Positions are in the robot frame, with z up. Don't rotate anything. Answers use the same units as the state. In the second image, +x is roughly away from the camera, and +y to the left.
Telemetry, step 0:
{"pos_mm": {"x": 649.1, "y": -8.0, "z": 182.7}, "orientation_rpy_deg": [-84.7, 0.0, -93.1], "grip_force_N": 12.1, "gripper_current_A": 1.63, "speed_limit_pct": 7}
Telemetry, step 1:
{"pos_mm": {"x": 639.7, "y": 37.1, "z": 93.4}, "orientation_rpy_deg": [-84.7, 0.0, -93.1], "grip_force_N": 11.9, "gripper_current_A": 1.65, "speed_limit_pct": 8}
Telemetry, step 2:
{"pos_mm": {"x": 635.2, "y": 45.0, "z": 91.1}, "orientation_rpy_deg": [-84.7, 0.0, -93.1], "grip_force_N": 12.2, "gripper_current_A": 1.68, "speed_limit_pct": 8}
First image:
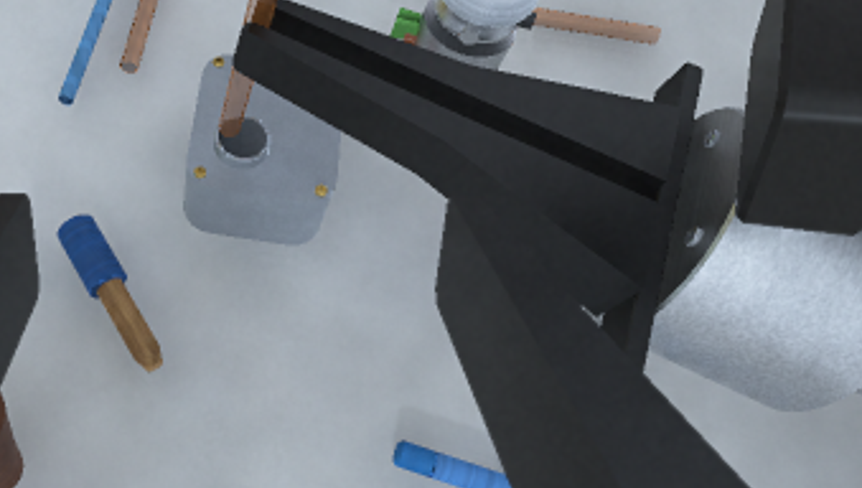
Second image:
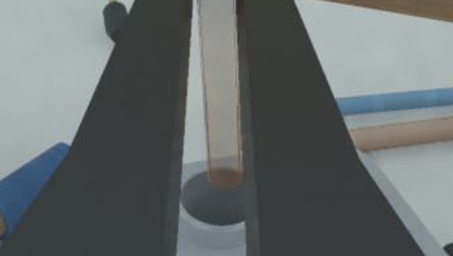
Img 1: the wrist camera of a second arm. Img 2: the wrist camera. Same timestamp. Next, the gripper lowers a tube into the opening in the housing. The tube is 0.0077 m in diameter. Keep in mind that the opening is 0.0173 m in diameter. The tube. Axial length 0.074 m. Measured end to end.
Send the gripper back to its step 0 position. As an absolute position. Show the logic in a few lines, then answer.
Now at {"x": 635.2, "y": 45.0, "z": 91.1}
Move by {"x": 13.9, "y": -53.0, "z": 91.6}
x: 635.2 + 13.9 = 649.1
y: 45.0 - 53.0 = -8.0
z: 91.1 + 91.6 = 182.7
So: {"x": 649.1, "y": -8.0, "z": 182.7}
